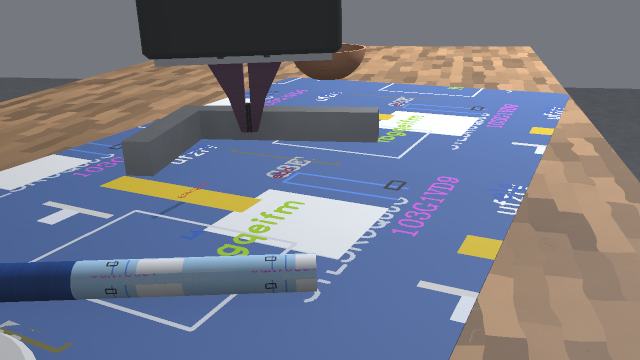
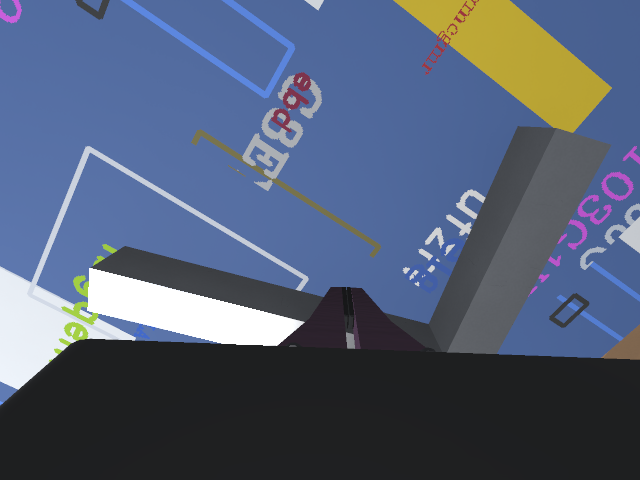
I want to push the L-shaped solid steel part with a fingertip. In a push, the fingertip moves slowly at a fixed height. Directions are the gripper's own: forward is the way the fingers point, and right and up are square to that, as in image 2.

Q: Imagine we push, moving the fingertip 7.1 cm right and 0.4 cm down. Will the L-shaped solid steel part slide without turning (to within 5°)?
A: Yes

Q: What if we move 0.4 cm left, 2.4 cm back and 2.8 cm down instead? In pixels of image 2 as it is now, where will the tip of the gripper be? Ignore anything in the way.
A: (333, 385)
